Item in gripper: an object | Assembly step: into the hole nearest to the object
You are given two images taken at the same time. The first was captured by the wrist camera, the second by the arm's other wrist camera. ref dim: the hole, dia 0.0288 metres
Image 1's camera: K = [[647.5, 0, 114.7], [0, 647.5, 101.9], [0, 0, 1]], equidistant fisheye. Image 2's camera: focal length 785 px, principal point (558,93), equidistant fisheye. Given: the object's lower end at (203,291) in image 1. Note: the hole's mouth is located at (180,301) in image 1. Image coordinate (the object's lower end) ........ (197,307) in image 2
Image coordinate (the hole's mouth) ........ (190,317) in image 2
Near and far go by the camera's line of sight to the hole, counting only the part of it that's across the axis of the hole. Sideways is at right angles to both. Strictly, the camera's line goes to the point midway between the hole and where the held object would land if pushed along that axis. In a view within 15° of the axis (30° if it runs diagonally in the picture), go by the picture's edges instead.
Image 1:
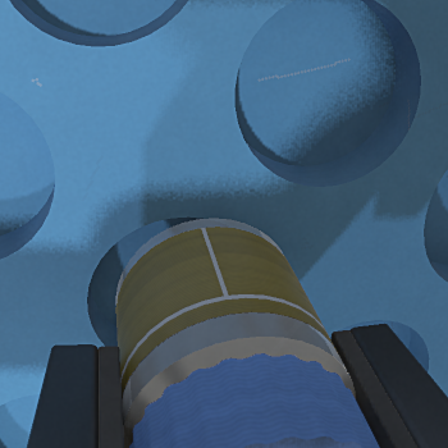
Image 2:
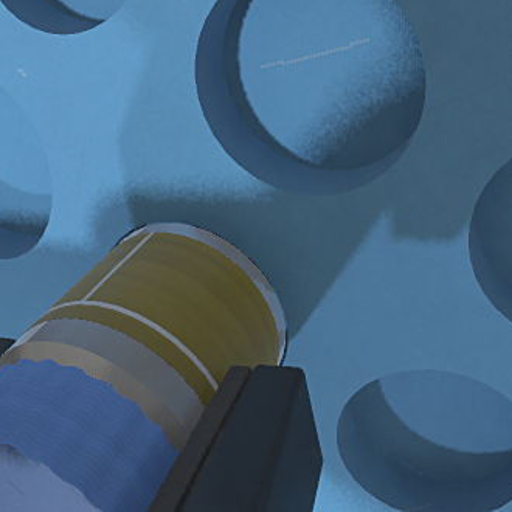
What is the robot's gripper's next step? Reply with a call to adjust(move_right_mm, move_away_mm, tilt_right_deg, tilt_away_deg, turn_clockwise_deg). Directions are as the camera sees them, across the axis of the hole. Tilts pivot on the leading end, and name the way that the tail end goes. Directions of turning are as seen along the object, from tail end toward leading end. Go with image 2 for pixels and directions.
adjust(0.0, 4.4, 0, 0, 0)
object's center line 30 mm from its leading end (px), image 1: (241,429)
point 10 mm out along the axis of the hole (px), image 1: (188,338)
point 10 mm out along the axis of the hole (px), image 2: (161,355)
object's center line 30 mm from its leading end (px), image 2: (94,448)
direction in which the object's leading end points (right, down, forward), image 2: [-0.02, -0.25, 0.97]
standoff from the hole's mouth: 3 mm
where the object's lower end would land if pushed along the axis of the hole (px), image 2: (204,297)
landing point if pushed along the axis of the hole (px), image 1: (200,282)
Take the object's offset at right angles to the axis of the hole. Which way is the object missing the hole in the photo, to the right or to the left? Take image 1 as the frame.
It's missing it to the right.
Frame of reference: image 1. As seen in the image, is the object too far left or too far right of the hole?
Too far right
